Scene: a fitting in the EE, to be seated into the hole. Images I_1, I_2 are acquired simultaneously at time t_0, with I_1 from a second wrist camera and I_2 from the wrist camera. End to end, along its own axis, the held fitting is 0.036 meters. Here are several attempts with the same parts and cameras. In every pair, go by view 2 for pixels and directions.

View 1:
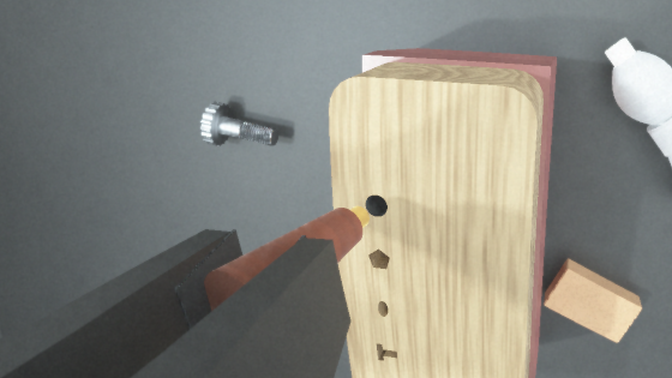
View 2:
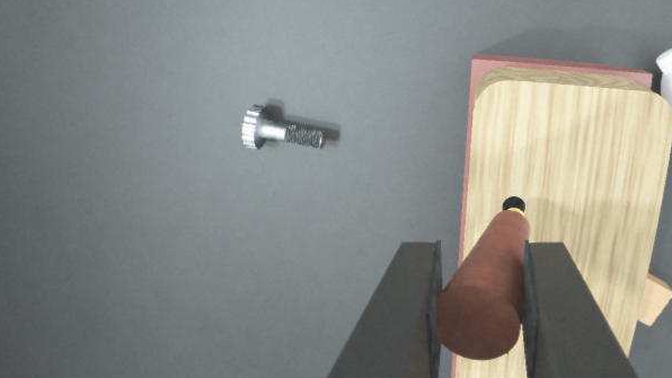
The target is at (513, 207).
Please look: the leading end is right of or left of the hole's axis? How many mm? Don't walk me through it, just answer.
Left, 0.2 mm

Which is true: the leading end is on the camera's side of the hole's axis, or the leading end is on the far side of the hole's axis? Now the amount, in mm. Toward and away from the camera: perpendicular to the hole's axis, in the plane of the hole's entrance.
Camera's side, 1.1 mm

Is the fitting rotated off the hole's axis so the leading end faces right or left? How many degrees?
Right, 11 degrees
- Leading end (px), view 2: (514, 217)

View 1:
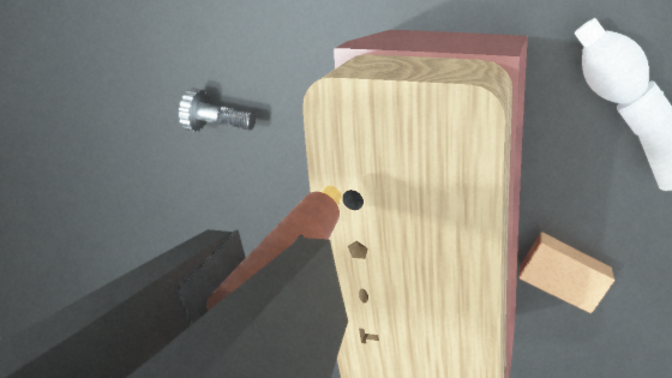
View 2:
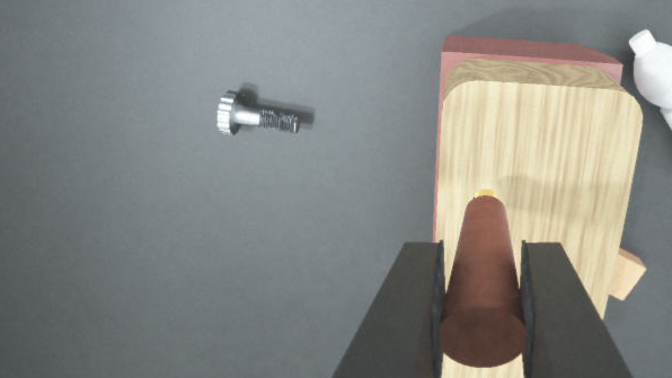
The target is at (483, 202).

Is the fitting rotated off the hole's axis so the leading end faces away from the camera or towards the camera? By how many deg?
Towards, 5 degrees

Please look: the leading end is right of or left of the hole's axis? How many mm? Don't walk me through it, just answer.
Right, 0.6 mm

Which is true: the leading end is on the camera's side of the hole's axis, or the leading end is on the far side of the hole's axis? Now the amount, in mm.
Camera's side, 5.9 mm

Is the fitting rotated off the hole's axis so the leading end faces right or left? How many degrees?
Right, 4 degrees
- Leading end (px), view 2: (485, 197)

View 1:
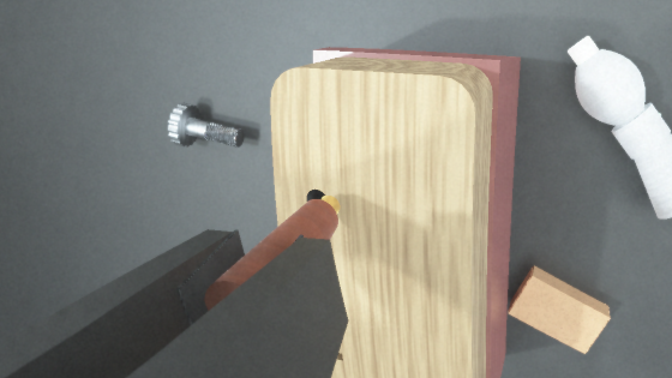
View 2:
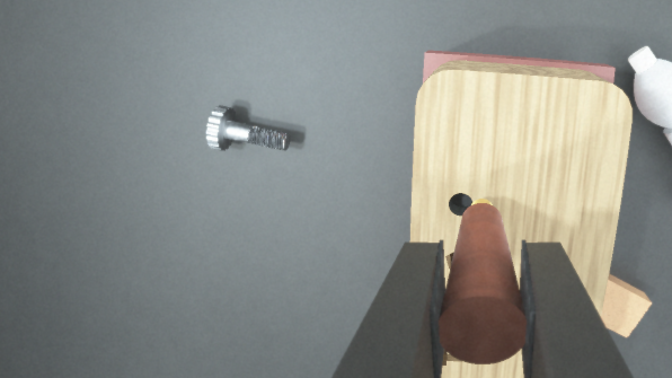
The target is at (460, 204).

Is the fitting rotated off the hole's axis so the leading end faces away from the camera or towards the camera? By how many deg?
Towards, 7 degrees

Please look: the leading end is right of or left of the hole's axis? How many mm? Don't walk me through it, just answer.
Right, 4.0 mm

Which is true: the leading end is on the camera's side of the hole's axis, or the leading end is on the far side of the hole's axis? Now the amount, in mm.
Camera's side, 0.4 mm

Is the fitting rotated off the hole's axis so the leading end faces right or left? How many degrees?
Left, 1 degree
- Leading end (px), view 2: (481, 208)

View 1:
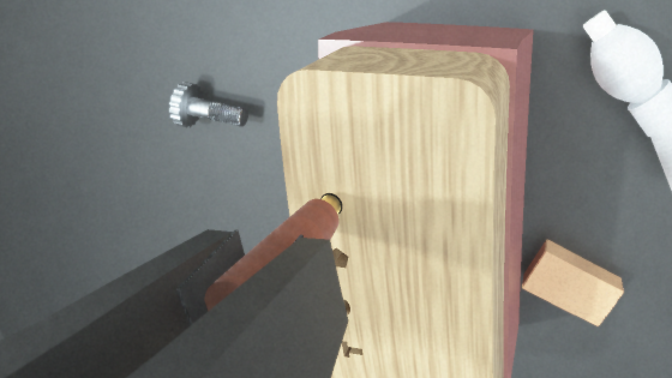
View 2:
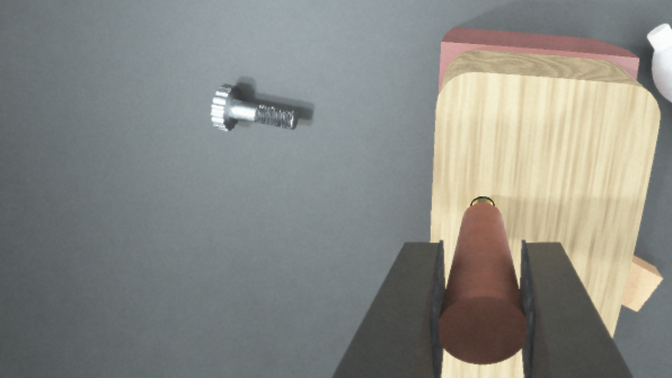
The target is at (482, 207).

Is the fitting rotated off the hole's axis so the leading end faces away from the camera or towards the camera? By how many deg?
0 degrees

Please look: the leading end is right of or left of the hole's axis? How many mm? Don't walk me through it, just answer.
0.0 mm

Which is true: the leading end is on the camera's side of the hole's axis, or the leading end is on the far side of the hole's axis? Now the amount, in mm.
0.0 mm

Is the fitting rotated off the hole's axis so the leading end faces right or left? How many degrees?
0 degrees
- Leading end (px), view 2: (482, 207)

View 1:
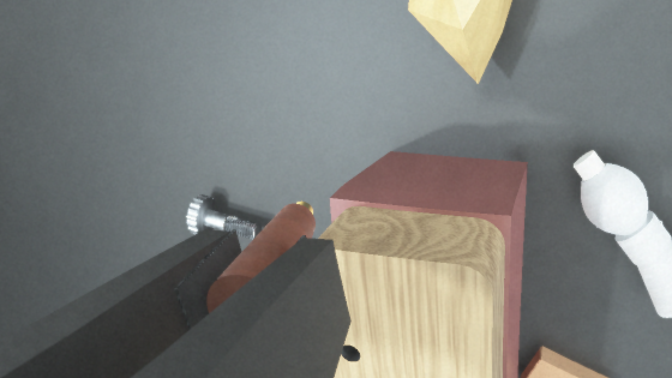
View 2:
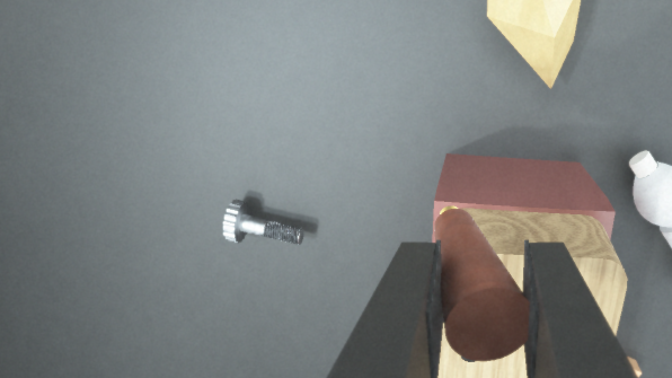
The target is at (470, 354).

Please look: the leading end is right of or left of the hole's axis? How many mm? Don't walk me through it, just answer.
Left, 6.0 mm

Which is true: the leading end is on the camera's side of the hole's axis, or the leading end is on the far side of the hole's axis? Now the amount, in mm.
Camera's side, 33.7 mm

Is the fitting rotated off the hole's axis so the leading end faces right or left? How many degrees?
Left, 11 degrees
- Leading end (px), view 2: (450, 215)

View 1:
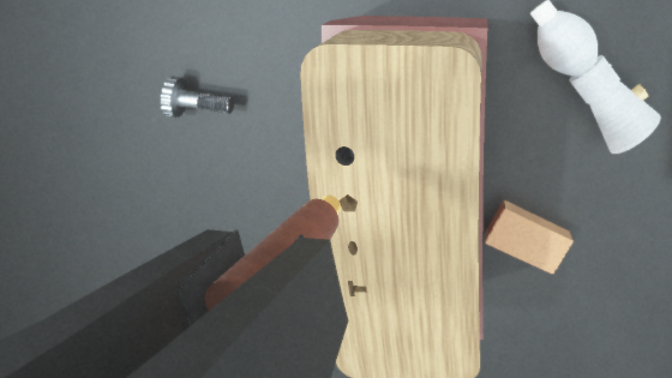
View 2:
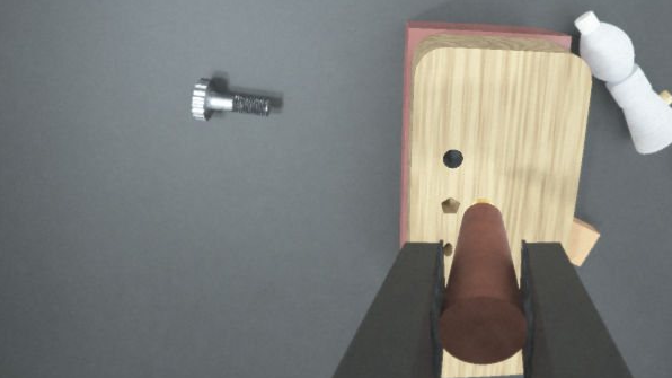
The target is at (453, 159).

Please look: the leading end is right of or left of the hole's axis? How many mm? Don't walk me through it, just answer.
Right, 2.8 mm

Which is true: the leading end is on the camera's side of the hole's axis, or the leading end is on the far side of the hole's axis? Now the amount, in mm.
Far side, 1.0 mm

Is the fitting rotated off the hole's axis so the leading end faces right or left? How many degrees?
Right, 8 degrees
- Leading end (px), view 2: (482, 207)
